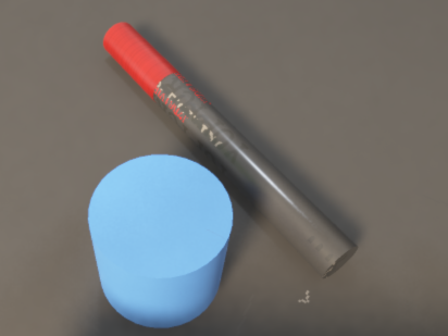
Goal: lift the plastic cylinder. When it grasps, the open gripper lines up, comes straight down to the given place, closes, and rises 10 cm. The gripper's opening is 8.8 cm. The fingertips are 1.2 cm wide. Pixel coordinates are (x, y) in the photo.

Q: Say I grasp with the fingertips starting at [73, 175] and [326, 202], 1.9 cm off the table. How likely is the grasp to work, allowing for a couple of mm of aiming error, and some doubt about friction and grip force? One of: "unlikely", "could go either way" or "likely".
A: unlikely
